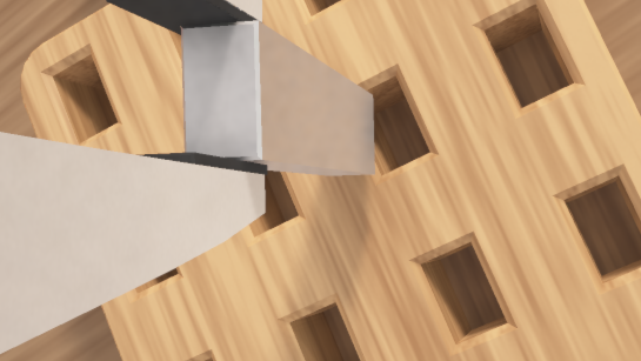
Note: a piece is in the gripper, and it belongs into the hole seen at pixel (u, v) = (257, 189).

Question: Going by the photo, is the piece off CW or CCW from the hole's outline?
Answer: It's off 23.2° CW.

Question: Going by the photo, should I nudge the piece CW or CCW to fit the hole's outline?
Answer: Nudge it 23.2° CCW.

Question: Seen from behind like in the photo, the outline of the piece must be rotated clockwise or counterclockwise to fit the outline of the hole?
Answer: counterclockwise

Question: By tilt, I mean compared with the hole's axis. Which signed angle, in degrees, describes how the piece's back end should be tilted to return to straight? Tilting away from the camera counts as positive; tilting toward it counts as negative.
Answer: +4.8°

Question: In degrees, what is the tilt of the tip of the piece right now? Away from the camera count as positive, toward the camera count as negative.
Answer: +4.8°

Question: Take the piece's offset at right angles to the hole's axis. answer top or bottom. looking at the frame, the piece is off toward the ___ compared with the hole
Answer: top

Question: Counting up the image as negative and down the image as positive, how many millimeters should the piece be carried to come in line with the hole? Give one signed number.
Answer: +17.8 mm

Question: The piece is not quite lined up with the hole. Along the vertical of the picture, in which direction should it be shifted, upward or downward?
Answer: Downward

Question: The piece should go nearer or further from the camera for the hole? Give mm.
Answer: Further, 25.1 mm.

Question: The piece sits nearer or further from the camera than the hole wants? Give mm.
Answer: Nearer, 25.1 mm.
